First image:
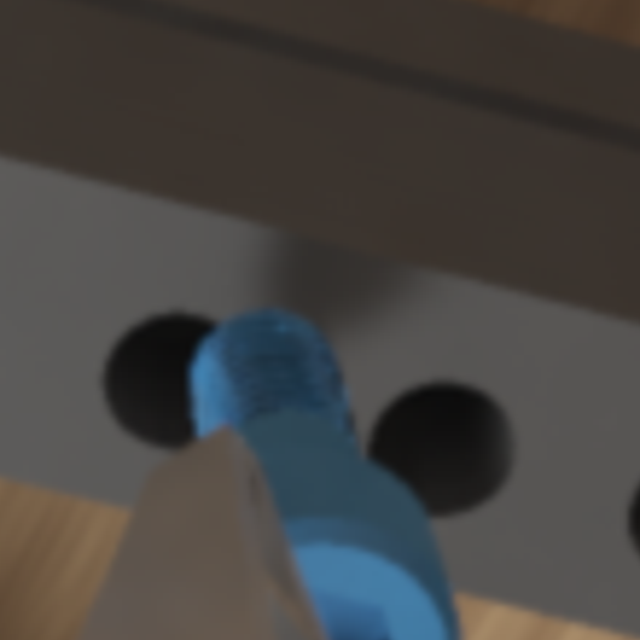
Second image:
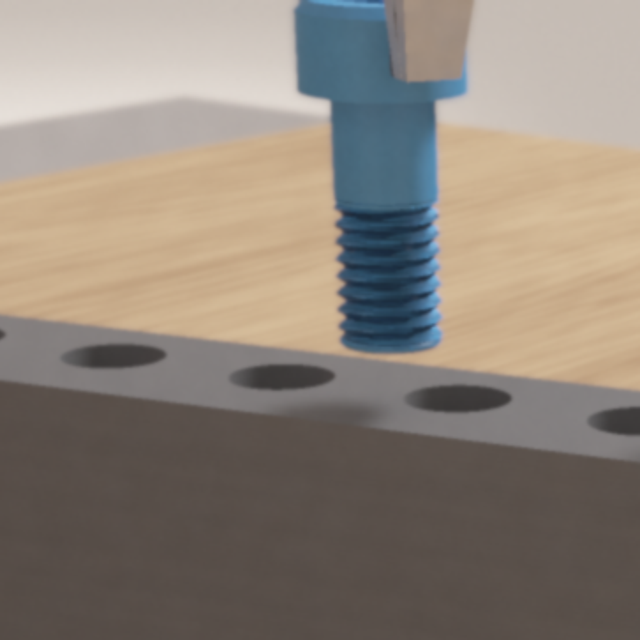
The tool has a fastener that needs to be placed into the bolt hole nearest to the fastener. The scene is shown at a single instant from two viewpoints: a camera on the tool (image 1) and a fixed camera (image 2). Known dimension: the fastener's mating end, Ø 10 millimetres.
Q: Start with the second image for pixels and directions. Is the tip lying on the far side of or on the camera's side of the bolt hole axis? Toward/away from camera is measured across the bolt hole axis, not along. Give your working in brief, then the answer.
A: The second image: tip at (390, 343), bolt hole at (457, 398)
The first image: tip at (265, 373), bolt hole at (177, 381)
Let g be the gap along the axis, d the offset away from the second image's camera, and s the offset to the right in the second image
s ≈ -6.2 mm
In the second image it looks 5.2 mm out along the axis: 0.97 g + 0.25 d = 5.2
In the first image it looks 0.1 mm out along the axis: 0.47 g + 0.88 d + 0.09 s = 0.1
Solving: g = 6.0 mm, d = -2.5 mm
Answer: camera's side

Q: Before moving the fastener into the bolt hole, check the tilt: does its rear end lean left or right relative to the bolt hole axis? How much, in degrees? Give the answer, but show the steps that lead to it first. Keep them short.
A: Tip at (390, 343)
30 mm back along its center line: (380, 17)
If it were straight, that would be at (380, 17)
The difference has a component of 0.0 px right
At about 11.18 px/mm, that's 0.0 / 11.18 = 0.0 mm
Its rear end leans asin(0.0 / 30) = 0° that way
Answer: 0°

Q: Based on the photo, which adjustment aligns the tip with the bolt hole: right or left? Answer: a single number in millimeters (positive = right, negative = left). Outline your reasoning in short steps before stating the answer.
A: Tip at (390, 343), bolt hole at (457, 398)
Gap along the axis ≈ 6.1 mm
Pushed straight in, it lands at (392, 405)
Its miss has a component of 65.1 px left
Scale that way ≈ 10.51 px/mm
Offset = 65.1 / 10.51 = 6.2 mm
Answer: +6.2
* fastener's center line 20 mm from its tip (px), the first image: (296, 538)
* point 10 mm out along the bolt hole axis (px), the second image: (455, 296)
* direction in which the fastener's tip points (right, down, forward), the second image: [-0.03, 0.93, 0.36]
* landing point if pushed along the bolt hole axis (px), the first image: (257, 332)

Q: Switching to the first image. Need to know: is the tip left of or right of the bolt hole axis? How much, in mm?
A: right, 6.0 mm

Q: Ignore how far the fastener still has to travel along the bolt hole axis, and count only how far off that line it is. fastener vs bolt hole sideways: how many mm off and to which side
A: 6.0 mm, right
